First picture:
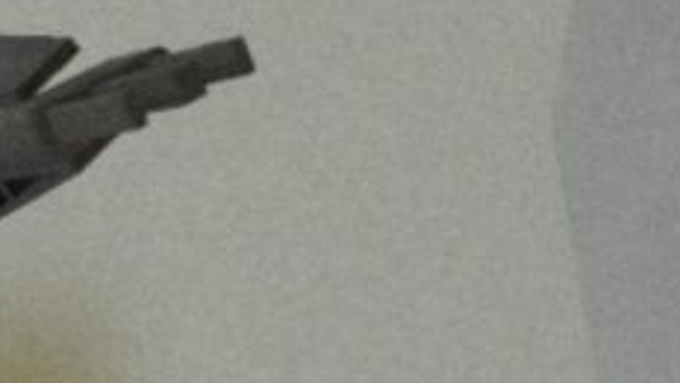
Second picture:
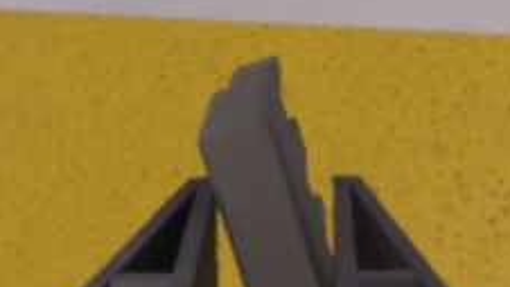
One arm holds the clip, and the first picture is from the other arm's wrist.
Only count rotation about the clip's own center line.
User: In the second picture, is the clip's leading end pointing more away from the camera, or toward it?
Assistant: Away
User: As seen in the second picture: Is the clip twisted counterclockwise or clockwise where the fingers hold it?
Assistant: Counterclockwise
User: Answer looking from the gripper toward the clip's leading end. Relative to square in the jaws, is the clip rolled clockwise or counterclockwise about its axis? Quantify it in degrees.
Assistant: Counterclockwise, 17 degrees
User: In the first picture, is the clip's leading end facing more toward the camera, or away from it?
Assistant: Toward
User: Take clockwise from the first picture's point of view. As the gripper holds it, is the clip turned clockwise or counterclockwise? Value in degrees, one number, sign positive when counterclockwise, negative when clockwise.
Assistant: -17
